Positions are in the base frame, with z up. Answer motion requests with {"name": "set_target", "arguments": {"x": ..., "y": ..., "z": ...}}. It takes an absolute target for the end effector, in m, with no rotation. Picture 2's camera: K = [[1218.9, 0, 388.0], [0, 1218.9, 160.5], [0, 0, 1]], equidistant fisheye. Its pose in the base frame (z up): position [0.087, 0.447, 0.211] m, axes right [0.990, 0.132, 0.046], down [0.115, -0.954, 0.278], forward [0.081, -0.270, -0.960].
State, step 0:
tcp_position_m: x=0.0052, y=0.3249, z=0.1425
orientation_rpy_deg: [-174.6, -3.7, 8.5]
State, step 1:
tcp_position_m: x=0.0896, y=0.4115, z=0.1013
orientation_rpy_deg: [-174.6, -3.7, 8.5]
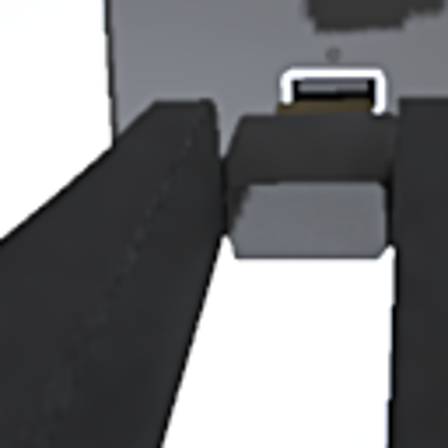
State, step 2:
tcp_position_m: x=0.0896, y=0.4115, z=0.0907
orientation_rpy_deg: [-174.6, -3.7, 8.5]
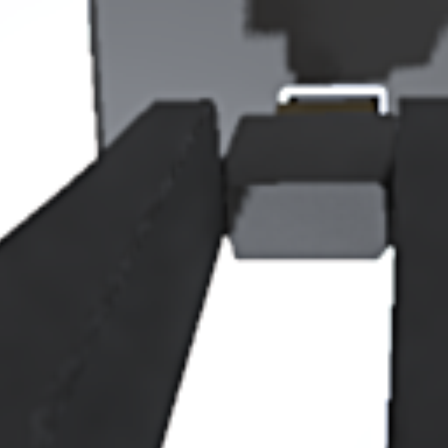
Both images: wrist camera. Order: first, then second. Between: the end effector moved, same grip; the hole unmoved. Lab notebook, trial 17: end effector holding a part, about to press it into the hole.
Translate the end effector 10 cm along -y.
{"name": "set_target", "arguments": {"x": 0.0896, "y": 0.3115, "z": 0.0907}}
